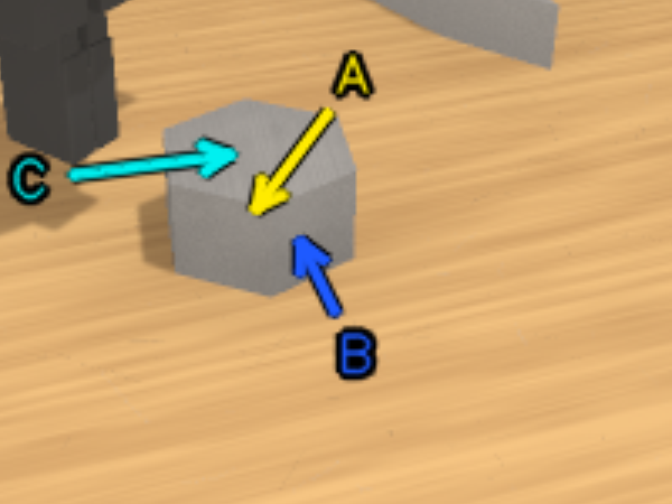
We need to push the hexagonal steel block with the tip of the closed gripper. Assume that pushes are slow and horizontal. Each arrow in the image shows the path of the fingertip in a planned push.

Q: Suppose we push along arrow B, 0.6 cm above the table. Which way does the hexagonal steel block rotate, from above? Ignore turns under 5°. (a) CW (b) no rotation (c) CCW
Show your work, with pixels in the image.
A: The push goes from (335, 311) to (300, 242).
In the image, it goes mostly up.
The center of mass is at (257, 193). Projected to the push's height, it's at (258, 218).
The push's line passes right of the center of mass.
Pushing up, right of the center of mass, turns it counterclockwise.
Answer: c
